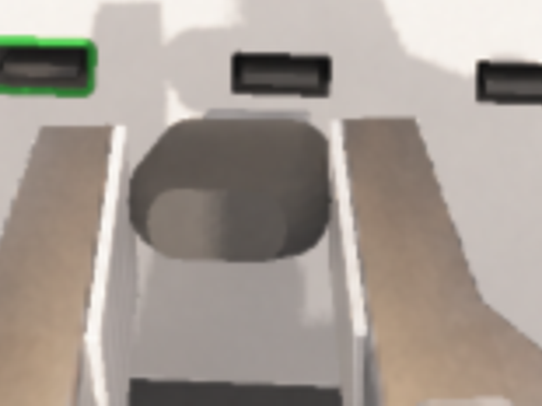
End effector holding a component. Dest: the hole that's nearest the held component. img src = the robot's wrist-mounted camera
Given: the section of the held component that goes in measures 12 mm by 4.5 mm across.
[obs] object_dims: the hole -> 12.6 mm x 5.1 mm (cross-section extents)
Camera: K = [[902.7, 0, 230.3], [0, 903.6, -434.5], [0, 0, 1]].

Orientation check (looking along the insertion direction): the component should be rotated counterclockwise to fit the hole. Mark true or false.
False
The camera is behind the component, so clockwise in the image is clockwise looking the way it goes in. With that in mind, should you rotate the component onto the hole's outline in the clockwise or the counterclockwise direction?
Rotate it in the clockwise direction.
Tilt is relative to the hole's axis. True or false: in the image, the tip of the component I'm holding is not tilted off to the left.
True
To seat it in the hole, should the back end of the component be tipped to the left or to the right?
right
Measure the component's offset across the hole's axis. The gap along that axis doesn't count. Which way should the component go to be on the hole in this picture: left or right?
right
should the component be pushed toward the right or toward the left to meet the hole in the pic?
toward the right
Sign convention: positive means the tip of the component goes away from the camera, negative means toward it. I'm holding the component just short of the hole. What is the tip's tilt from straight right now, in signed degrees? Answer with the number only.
12
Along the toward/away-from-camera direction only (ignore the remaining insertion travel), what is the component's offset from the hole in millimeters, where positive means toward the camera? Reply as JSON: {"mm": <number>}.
{"mm": -2.7}
